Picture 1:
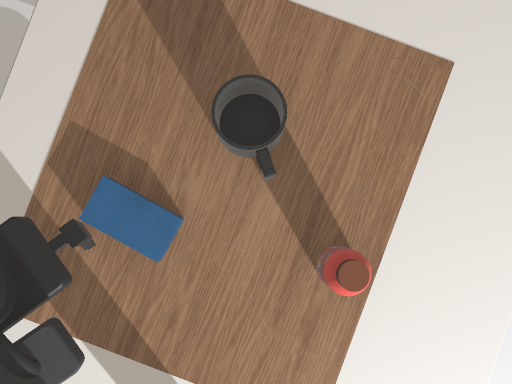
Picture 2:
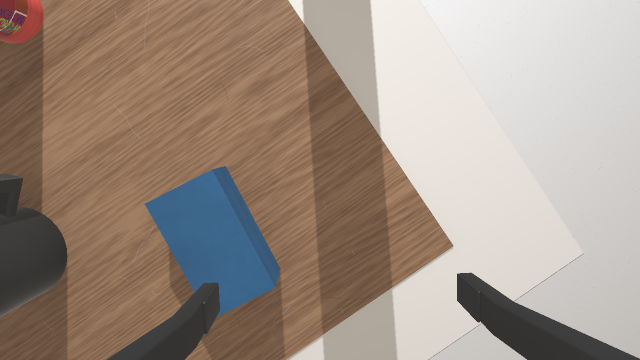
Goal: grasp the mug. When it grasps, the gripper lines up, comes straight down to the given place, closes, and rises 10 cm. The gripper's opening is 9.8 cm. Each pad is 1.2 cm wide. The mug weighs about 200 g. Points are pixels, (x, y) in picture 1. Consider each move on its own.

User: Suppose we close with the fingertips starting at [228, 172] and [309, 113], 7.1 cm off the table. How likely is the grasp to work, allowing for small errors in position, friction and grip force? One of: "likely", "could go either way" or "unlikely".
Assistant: likely

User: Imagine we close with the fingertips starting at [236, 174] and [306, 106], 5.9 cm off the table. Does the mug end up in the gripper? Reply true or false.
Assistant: true

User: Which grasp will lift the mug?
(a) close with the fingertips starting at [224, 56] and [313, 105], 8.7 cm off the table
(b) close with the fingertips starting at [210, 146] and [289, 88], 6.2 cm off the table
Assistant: (b)

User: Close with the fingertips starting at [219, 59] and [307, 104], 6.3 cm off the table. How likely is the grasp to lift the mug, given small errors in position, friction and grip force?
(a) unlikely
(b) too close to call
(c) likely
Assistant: a

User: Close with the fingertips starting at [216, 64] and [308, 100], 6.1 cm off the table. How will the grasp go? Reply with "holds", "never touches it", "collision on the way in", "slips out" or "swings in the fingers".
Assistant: slips out

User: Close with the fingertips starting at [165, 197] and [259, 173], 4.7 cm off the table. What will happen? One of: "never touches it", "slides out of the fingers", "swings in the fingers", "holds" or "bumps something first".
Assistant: bumps something first

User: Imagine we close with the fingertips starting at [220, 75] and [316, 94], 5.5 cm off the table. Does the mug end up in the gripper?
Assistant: No.

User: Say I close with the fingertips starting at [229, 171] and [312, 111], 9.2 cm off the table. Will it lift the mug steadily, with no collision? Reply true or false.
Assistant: false

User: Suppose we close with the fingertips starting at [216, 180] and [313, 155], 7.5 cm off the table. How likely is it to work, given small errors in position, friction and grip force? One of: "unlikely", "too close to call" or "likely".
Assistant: too close to call

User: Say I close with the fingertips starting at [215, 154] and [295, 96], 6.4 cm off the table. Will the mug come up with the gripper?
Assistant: Yes

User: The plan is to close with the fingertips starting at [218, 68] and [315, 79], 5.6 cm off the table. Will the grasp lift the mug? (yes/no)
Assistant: no

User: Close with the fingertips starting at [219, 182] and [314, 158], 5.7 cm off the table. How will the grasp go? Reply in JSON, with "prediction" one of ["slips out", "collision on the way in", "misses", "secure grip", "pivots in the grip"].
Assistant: {"prediction": "secure grip"}

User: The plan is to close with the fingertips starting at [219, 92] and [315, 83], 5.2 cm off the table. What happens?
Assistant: A finger hits the mug on the way in.
